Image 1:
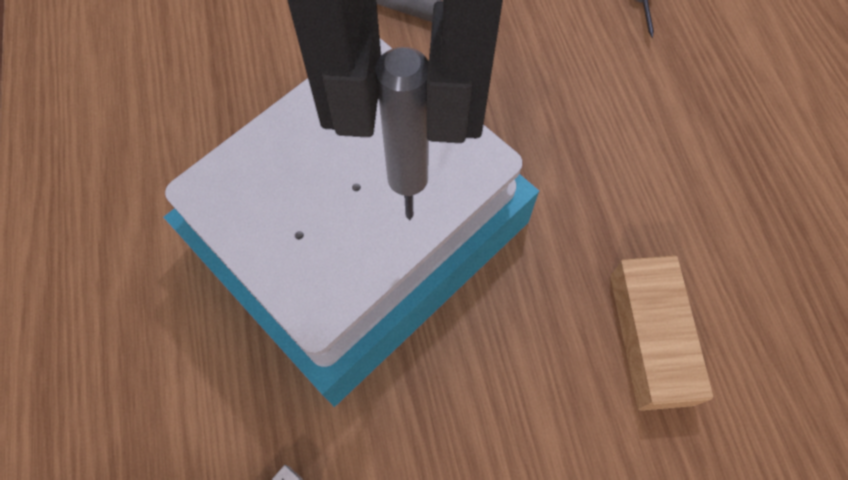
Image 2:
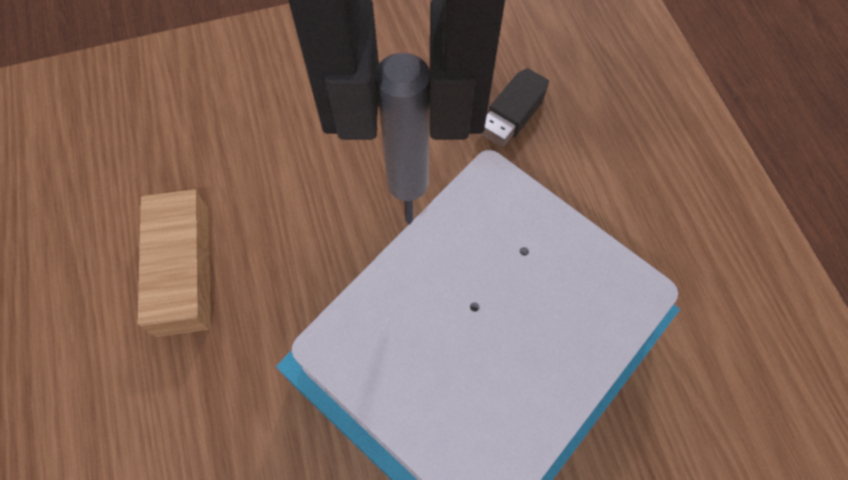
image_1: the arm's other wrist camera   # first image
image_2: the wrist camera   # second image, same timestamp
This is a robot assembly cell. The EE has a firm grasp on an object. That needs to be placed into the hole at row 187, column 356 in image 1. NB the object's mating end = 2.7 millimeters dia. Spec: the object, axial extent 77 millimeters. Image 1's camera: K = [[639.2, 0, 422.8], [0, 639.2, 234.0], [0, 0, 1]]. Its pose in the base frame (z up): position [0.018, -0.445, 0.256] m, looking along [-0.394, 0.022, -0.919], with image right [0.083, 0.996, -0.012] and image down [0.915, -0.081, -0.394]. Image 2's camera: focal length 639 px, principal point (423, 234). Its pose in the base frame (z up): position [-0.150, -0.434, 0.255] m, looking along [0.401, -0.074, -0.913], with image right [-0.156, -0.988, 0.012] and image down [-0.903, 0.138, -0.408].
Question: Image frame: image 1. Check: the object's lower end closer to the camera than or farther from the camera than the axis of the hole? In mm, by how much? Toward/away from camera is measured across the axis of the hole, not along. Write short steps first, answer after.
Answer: Image 1: tip at (409, 220), hole at (356, 187)
Image 2: tip at (409, 224), hole at (474, 307)
Let g be the gap along the axis, d the offset away from image 1's camera, and s the offset to the right in image 1
s ≈ 15.9 mm
In image 1 it looks -13.7 mm out along the axis: 0.47 g + 0.88 d - 0.06 s = -13.7
In image 2 it looks 19.1 mm out along the axis: 0.31 g - 0.81 d - 0.49 s = 19.1
Solving: g = 20.4 mm, d = -25.4 mm
=> Closer, 25.4 mm
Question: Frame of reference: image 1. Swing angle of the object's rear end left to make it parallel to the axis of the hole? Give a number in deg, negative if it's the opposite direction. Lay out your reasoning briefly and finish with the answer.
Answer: Tip at (409, 220)
50 mm back along its center line: (405, 133)
If it were straight, that would be at (403, 134)
The difference has a component of 2.7 px right
At about 4.11 px/mm, that's 2.7 / 4.11 = 0.7 mm
Its rear end leans asin(0.7 / 50) = 1° that way, so its tip points left
=> 1
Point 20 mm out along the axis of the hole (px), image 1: (349, 159)
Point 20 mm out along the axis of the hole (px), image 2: (480, 286)
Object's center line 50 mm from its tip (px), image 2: (405, 139)
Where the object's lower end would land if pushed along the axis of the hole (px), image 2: (410, 249)
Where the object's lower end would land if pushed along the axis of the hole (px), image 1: (411, 244)
